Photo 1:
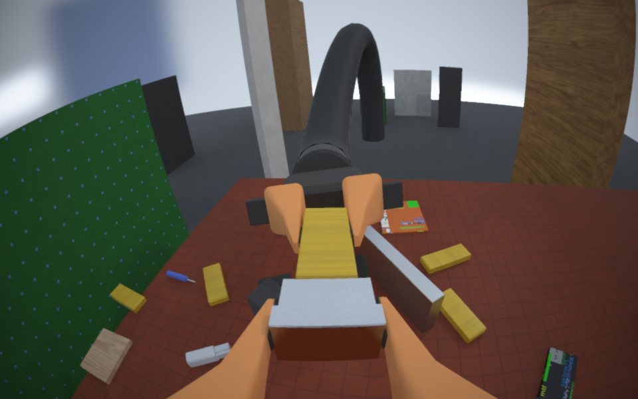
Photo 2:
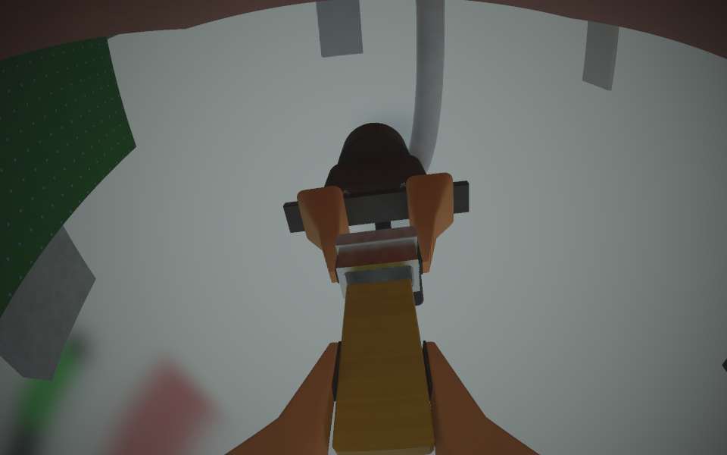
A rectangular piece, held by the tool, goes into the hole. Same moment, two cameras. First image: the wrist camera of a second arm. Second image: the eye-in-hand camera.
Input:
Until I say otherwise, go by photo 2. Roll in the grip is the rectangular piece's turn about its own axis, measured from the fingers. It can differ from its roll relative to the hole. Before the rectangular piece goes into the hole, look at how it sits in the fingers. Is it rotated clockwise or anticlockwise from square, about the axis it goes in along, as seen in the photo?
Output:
It's rotated anticlockwise from square.
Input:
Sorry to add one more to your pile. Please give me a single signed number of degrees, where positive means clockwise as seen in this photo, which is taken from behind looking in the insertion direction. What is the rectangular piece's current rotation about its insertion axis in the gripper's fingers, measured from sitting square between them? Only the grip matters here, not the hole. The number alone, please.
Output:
-6.0
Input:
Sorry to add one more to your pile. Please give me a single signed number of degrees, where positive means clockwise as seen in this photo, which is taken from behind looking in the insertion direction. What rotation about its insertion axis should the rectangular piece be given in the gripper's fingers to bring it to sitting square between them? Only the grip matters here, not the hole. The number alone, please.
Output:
6.0
